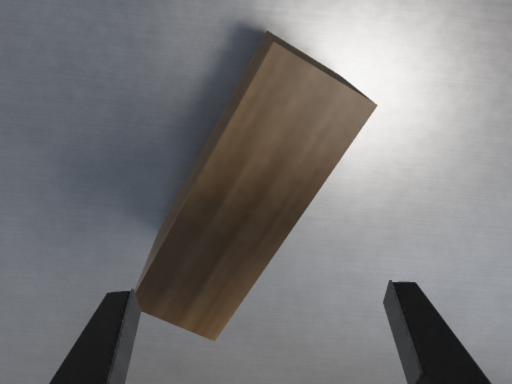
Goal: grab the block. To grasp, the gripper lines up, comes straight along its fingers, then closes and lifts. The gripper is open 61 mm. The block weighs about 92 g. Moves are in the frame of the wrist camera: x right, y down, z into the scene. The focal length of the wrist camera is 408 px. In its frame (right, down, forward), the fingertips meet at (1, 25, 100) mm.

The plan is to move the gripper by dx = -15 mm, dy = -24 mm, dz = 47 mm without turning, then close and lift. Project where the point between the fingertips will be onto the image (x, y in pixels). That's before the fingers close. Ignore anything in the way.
(219, 196)

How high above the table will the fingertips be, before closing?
25 mm

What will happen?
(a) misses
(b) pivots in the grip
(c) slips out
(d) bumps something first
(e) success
e

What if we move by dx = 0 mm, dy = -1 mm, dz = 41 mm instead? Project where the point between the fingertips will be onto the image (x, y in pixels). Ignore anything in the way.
(259, 262)

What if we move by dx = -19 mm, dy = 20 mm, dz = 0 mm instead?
(182, 376)

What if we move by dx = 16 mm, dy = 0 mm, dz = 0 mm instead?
(326, 295)

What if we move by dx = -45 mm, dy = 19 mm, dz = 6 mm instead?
(88, 363)

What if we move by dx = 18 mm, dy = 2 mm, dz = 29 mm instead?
(317, 277)

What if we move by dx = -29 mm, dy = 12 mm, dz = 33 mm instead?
(171, 307)
